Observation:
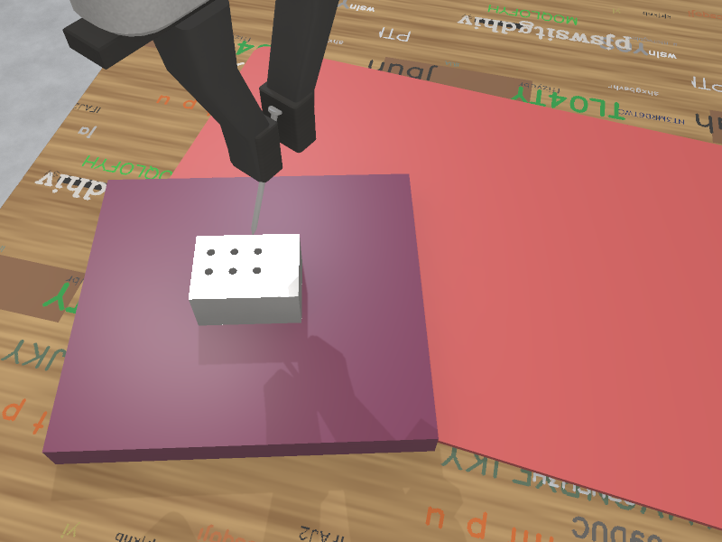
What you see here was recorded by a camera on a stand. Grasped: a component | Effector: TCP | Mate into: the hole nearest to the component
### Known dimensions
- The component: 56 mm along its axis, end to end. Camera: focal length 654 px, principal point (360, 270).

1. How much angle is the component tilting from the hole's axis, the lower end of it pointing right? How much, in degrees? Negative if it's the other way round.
-17
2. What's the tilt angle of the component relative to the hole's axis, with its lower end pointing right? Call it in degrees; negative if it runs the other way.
-17
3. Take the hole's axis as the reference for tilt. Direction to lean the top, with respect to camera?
Toward the camera.
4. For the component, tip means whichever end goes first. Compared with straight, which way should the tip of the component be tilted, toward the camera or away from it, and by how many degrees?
Away from the camera, 14°
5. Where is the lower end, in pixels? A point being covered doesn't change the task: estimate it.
(252, 235)
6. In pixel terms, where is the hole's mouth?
(258, 251)
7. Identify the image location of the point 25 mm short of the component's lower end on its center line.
(262, 183)
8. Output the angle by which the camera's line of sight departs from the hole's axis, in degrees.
37
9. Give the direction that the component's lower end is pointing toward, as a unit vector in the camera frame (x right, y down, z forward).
[-0.24, 0.76, 0.60]
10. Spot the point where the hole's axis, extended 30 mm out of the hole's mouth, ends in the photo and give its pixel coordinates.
(249, 204)
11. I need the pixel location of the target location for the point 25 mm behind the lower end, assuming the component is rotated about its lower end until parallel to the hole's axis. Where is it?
(244, 194)
